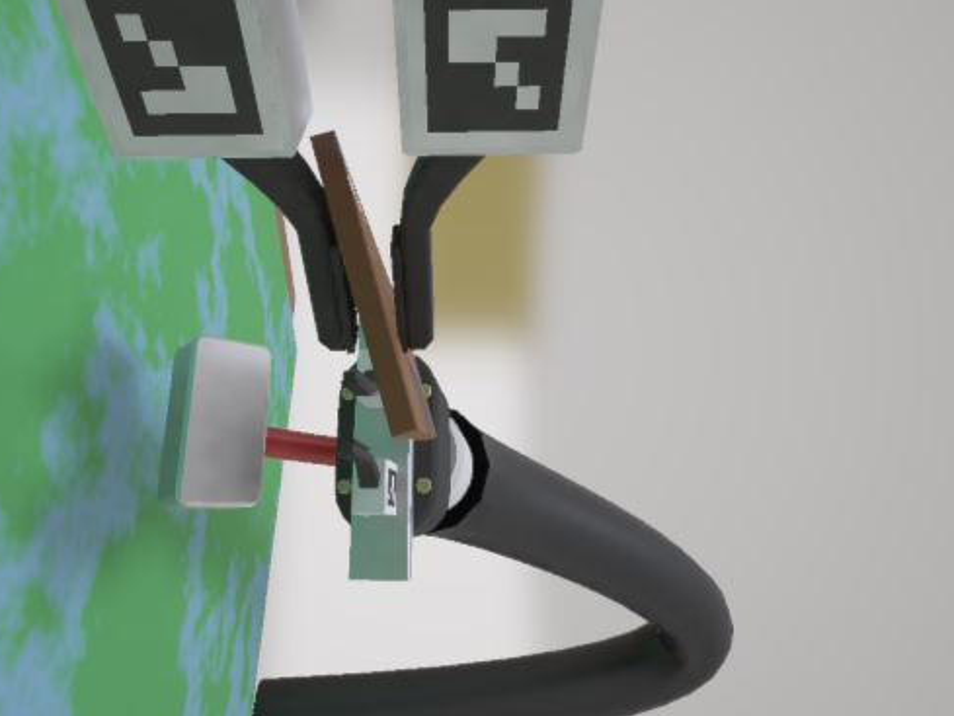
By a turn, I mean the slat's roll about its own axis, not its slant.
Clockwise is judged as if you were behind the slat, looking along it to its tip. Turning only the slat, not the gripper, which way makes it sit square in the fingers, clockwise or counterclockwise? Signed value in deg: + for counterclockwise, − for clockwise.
-16
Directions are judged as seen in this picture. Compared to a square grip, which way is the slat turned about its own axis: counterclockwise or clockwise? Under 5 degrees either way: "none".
Counterclockwise
